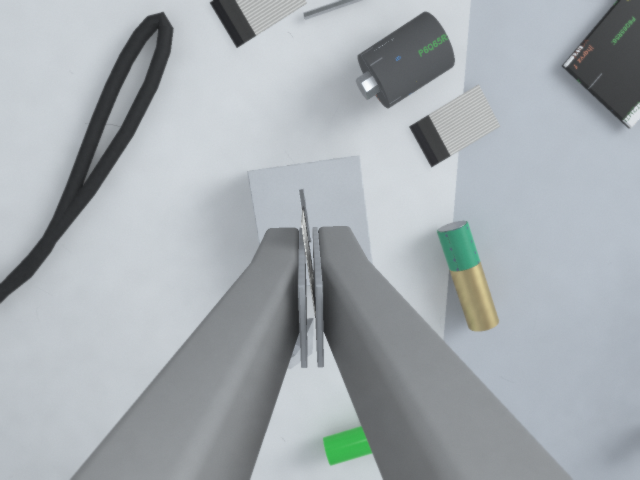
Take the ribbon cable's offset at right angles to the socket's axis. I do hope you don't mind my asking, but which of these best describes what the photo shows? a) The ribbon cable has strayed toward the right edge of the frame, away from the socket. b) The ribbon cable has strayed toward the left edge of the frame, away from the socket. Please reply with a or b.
a
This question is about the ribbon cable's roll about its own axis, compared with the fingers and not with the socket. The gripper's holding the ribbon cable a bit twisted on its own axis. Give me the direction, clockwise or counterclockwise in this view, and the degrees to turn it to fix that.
Clockwise, 7°
